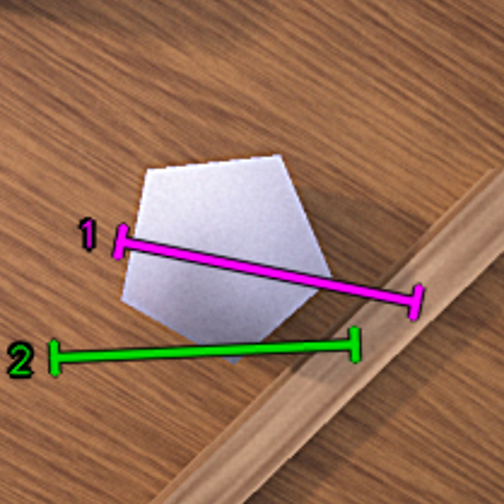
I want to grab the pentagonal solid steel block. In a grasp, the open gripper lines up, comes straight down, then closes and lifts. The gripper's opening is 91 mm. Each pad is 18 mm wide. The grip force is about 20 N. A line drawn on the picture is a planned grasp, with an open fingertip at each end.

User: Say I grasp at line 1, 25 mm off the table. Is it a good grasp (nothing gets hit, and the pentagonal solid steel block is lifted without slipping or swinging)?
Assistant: Yes.
